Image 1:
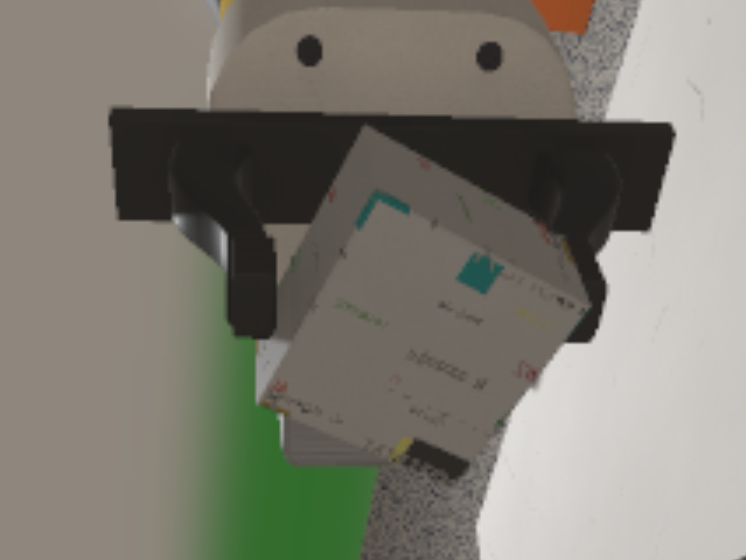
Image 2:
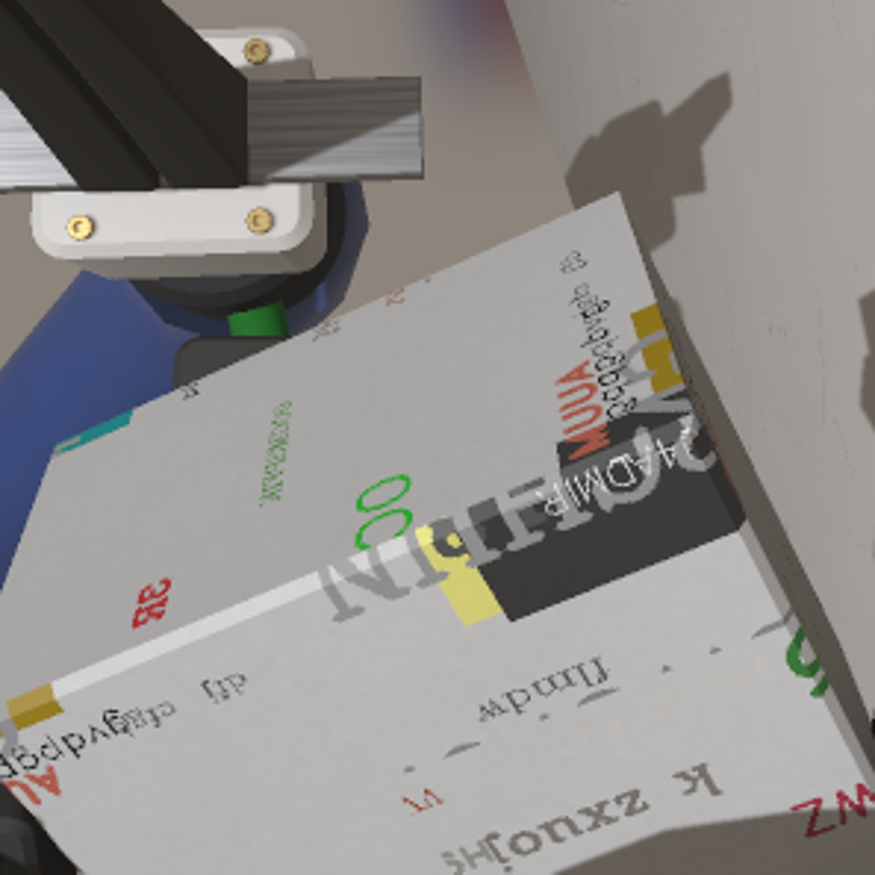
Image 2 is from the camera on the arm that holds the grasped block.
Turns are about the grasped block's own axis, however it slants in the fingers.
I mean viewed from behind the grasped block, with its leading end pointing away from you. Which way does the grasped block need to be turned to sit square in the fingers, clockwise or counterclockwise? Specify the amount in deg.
26° clockwise
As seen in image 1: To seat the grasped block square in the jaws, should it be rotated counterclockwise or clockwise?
counterclockwise
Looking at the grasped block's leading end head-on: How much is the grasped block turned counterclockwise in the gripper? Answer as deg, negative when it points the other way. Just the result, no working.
-26
